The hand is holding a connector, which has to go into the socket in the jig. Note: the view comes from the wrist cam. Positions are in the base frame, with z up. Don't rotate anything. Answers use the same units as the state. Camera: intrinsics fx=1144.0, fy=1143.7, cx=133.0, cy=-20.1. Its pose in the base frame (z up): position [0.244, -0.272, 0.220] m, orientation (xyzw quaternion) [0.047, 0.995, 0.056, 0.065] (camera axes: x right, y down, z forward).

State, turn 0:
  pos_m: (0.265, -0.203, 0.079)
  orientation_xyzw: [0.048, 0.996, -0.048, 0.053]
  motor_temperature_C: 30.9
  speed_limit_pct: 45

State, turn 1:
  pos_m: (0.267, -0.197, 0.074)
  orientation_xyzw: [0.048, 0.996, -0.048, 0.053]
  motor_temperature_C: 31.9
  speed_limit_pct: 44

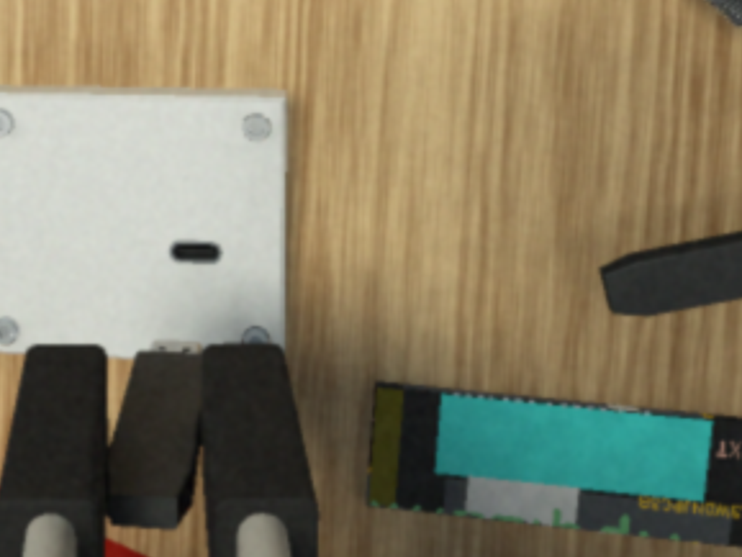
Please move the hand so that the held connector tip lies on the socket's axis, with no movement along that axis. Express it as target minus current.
(0.000, 0.000, 0.000)
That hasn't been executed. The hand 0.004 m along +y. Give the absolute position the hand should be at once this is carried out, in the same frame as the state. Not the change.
(0.267, -0.193, 0.074)
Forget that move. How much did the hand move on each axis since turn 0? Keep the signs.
(0.002, 0.006, -0.005)
